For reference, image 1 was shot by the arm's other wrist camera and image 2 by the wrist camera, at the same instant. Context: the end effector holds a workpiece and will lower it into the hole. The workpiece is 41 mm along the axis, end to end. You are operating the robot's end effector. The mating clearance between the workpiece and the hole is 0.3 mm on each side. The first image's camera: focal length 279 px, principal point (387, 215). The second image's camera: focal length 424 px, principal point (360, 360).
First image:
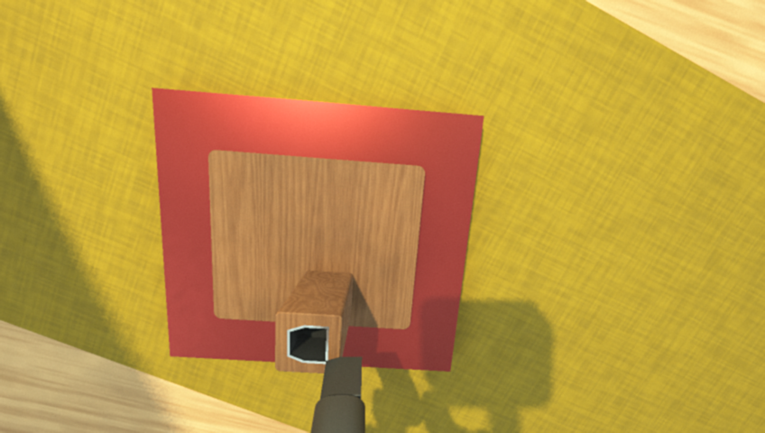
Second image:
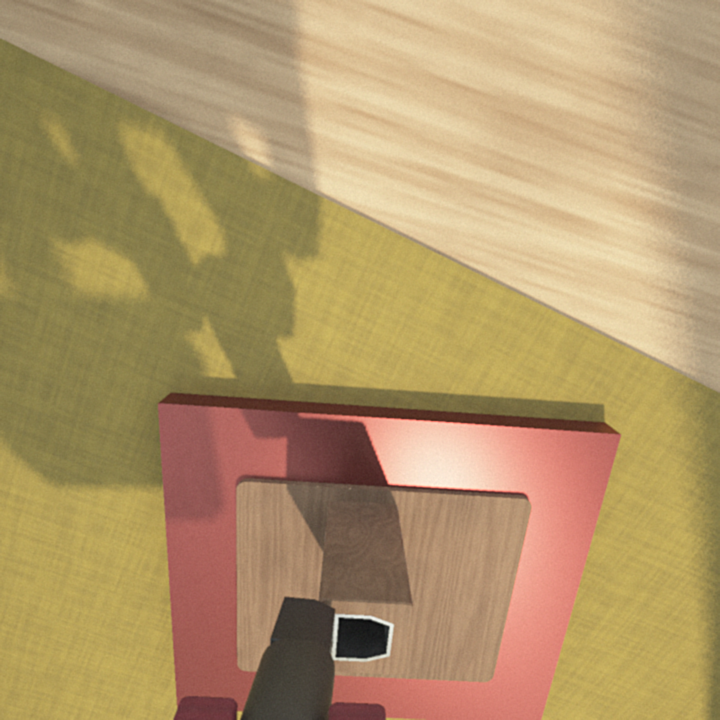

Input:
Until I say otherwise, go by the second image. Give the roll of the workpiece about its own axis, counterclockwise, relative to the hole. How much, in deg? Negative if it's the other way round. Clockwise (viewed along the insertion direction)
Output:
0.3
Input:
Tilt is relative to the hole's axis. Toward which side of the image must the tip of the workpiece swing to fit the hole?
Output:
Left
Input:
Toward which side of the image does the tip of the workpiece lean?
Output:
Right
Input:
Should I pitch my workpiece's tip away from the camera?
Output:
No.
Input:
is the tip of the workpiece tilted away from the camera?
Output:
yes
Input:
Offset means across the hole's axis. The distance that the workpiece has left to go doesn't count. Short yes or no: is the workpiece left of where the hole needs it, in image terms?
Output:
Yes
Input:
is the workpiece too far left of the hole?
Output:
yes
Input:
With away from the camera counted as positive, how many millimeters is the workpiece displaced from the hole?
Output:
-8 mm
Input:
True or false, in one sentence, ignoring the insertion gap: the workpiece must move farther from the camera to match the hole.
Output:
True, it must move farther from the camera.
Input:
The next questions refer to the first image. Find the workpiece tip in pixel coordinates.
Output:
(343, 369)
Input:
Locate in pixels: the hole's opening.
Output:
(307, 344)
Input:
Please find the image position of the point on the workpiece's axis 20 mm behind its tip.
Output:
(338, 427)
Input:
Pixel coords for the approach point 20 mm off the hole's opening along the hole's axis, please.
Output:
(290, 386)
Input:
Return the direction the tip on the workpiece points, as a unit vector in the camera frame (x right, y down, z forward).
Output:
[-0.07, -0.38, 0.92]
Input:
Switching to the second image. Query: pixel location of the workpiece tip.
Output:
(308, 623)
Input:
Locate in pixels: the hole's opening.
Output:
(362, 638)
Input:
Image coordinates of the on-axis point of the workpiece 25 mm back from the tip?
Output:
(287, 714)
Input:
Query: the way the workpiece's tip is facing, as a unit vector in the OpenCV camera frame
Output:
[0.04, -0.08, 1.00]
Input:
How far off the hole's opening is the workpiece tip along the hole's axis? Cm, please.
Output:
0.3 cm
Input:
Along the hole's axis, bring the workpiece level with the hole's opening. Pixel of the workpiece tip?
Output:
(309, 613)
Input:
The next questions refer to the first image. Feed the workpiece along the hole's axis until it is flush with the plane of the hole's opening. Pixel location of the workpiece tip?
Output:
(344, 364)
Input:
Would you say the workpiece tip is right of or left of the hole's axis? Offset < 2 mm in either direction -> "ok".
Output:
Right
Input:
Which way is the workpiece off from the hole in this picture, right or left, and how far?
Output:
Right, 15 mm
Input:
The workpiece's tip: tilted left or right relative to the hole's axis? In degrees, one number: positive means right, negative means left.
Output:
-6.2
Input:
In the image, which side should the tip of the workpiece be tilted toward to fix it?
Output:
Right
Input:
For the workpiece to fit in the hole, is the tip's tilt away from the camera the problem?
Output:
No
